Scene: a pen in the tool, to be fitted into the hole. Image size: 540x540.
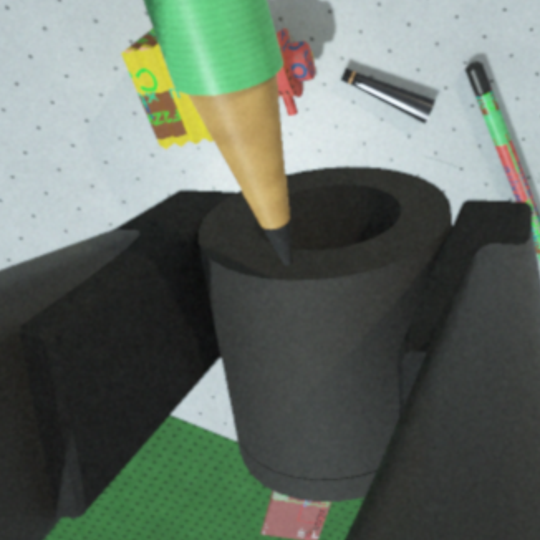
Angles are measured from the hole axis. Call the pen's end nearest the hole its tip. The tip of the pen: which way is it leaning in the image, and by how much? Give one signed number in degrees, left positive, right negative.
-7°

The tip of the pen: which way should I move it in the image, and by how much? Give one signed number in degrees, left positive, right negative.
7°

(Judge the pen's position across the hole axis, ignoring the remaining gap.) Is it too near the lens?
Yes

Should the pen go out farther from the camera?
Yes

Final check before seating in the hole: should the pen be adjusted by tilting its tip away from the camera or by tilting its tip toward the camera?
It should be adjusted by tilting its tip 6° toward the camera.

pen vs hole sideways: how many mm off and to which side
4 mm, left

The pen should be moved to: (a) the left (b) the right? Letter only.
b
